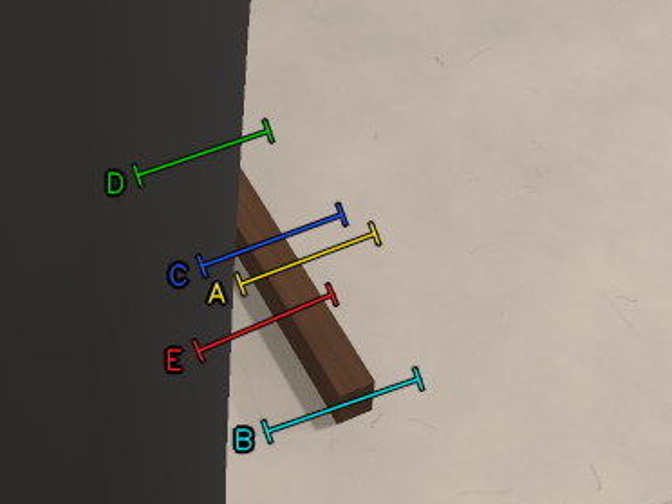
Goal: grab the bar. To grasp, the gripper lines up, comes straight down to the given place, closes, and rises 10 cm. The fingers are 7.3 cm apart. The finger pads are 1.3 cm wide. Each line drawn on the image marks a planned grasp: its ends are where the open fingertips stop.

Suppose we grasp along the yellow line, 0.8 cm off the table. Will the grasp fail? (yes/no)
no
